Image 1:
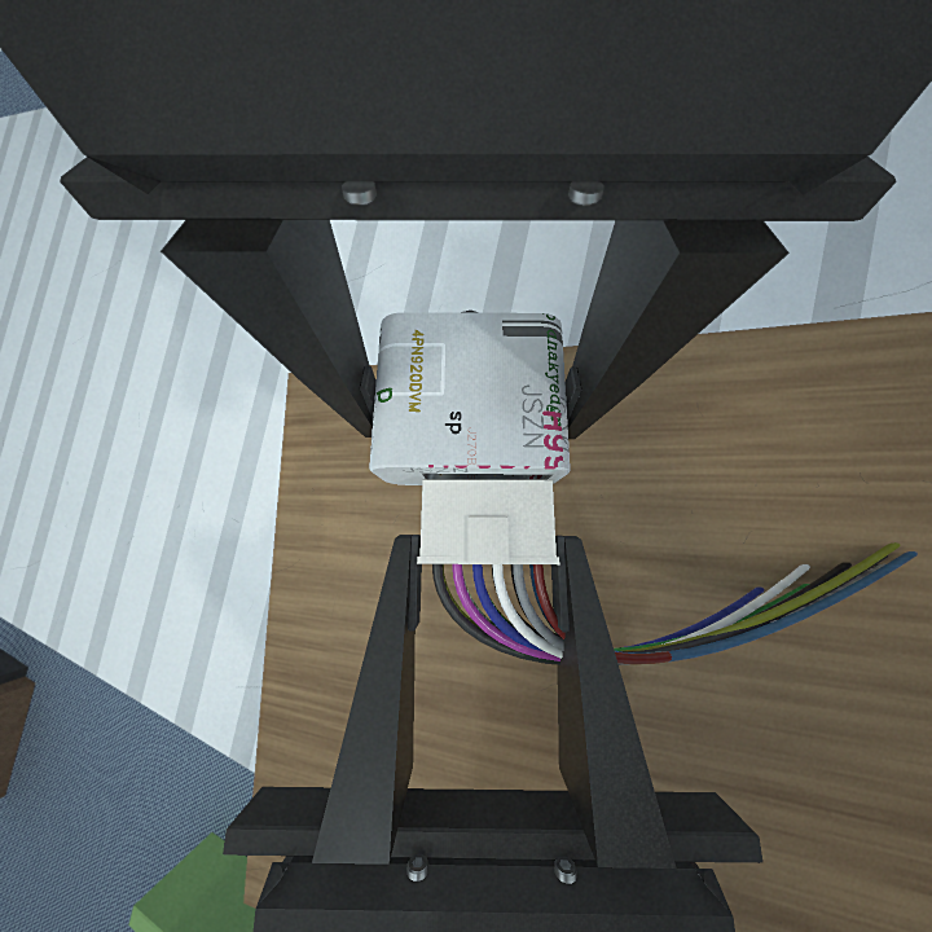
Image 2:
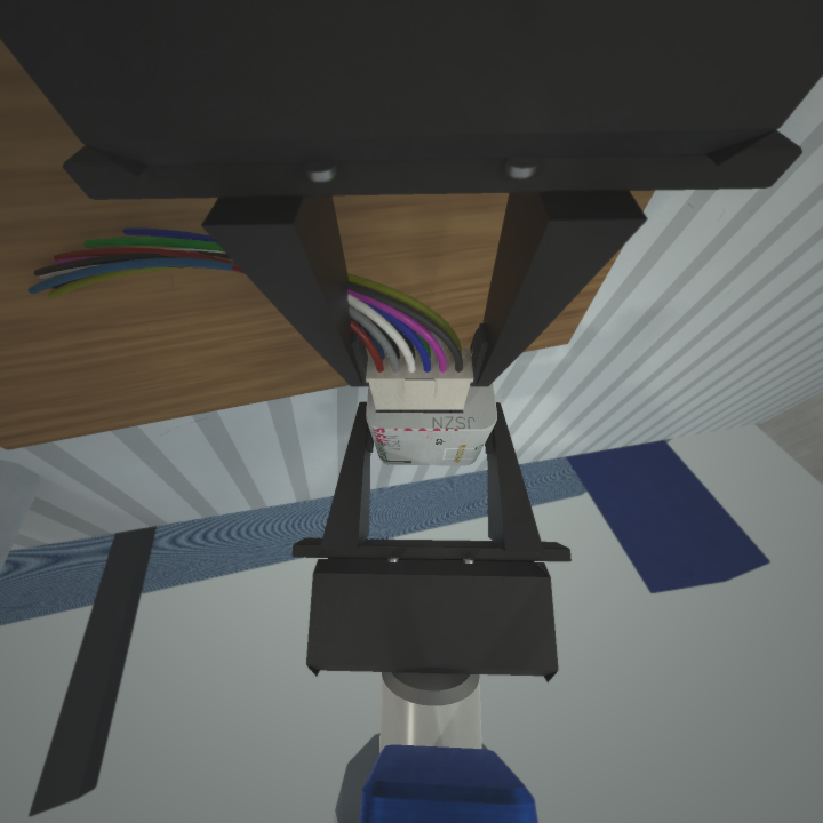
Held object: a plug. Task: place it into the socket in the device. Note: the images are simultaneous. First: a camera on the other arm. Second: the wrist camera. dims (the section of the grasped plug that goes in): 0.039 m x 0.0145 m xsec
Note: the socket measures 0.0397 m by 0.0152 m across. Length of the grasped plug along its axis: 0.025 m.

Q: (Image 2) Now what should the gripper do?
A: It's lined up and straight, so guide it straight in.
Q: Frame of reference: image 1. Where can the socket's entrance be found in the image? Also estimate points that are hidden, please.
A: [486, 478]
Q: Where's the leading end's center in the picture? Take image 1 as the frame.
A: [486, 483]
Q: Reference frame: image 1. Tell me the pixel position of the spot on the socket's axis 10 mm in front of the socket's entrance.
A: [486, 509]
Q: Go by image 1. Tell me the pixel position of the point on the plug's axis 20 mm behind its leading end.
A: [486, 547]
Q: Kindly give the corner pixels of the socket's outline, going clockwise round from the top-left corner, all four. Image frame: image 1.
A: [421, 473], [553, 474], [542, 483], [427, 482]
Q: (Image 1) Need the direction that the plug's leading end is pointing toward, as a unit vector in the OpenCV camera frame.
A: [0.01, -0.98, 0.22]
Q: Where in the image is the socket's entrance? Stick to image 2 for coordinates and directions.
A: [419, 398]
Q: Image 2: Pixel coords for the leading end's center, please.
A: [419, 396]
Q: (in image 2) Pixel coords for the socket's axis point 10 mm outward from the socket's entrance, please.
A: [419, 386]
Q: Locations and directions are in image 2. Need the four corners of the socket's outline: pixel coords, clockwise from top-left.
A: [377, 384], [461, 384], [463, 413], [375, 412]
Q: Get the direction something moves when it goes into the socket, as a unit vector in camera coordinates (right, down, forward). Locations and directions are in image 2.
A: [0.02, 0.48, 0.88]
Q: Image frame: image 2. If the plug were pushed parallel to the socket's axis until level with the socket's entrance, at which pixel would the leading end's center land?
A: [419, 398]
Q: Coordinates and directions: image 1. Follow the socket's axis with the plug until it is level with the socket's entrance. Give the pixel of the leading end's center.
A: [486, 478]
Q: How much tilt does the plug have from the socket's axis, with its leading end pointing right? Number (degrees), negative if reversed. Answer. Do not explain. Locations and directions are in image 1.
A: 0
